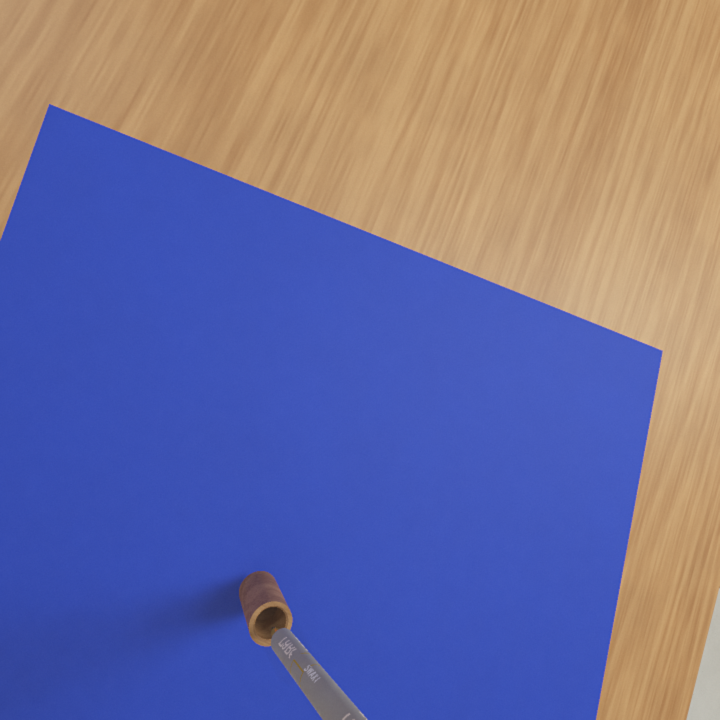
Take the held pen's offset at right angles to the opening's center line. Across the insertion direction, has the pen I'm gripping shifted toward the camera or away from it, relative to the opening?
It has shifted away from the camera.

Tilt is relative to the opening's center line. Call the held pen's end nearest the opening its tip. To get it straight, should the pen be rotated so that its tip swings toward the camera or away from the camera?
Toward the camera

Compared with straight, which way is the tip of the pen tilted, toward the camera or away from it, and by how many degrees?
Away from the camera, 3°

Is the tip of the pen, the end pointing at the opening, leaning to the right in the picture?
No

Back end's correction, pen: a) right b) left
b

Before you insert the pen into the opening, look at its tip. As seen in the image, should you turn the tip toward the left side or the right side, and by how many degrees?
The right side, 8 degrees
